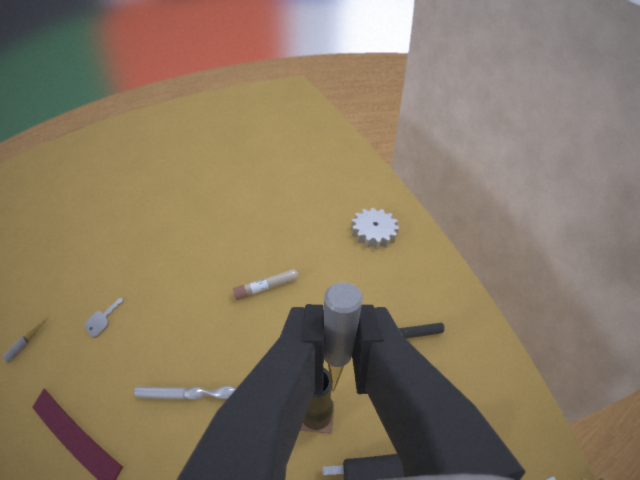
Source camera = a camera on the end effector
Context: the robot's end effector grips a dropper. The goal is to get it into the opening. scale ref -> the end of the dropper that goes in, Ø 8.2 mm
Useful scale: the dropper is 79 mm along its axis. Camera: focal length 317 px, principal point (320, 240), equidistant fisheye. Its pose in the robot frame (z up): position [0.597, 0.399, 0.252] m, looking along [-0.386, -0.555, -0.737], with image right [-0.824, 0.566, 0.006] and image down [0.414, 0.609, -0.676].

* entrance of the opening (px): (315, 381)
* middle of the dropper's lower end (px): (333, 389)
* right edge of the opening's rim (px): (328, 382)
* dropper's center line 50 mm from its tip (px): (338, 343)
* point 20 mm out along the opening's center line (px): (315, 368)
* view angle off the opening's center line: 17°
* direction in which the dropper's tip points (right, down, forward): [0.00, 0.73, 0.69]
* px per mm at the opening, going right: 2.0
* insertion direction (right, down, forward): [-0.01, 0.68, 0.74]
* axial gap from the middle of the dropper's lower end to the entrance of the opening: 0 mm
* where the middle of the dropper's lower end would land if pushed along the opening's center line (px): (333, 390)
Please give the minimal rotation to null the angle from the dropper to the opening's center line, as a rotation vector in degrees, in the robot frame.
[-3, 2, 0]
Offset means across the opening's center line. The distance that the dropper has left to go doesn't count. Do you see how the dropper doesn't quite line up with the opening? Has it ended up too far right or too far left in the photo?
It's ended up too far right.
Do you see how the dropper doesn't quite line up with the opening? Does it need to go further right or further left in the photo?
It needs to go further left.
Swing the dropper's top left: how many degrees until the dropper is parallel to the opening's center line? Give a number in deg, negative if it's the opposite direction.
0
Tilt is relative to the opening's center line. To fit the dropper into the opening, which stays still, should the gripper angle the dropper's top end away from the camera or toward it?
Angle the top end 4 degrees toward the camera.
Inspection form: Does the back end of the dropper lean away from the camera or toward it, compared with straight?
The back end leans 4° away from the camera.
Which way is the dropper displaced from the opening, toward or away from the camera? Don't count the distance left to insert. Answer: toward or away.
toward
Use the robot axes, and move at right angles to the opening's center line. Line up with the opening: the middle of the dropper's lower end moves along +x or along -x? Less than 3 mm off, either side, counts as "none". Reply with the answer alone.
+x
